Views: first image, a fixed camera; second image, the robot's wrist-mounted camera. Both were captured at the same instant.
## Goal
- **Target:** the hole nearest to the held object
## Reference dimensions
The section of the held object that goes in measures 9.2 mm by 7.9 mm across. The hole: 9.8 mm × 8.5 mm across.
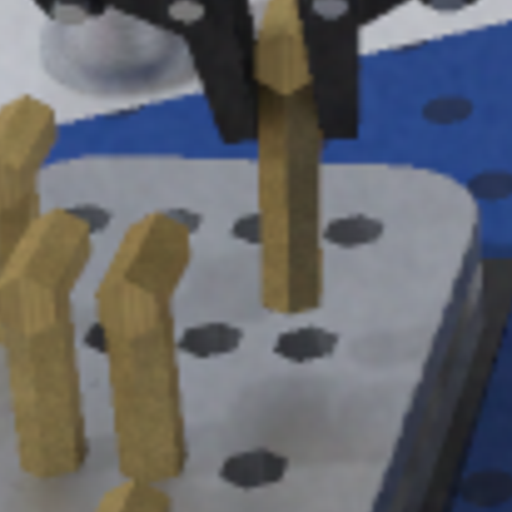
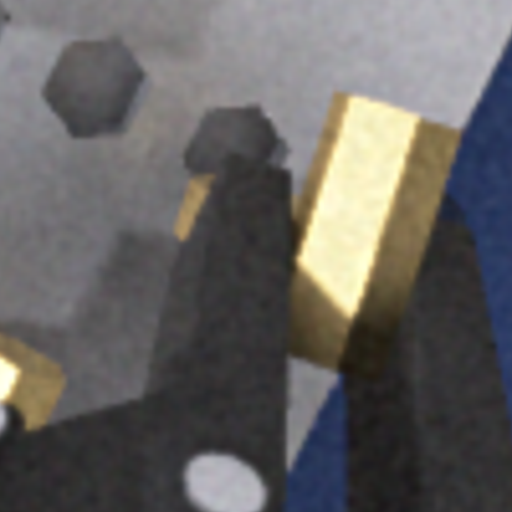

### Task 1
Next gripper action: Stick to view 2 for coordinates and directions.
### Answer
Swing the held object's back end 5° to the left and 4° toward the bottom of the picture, pivoting on its tip. Turn it 8° clockwise, as seen from its back end. Shift the held object 2 mm to the right and 4 mm toward the top of the picture. Then push it straight in.
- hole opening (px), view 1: (306,344)
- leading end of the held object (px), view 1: (292,302)
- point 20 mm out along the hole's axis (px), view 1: (295,217)
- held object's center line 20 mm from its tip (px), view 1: (290,168)
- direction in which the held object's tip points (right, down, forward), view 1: [0.00, 0.96, 0.27]
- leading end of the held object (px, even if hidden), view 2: (225,217)
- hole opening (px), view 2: (236,154)
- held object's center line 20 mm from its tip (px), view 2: (280,254)
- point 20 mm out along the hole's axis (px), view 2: (270,200)
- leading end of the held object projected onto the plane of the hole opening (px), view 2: (212,196)
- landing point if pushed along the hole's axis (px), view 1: (297,360)
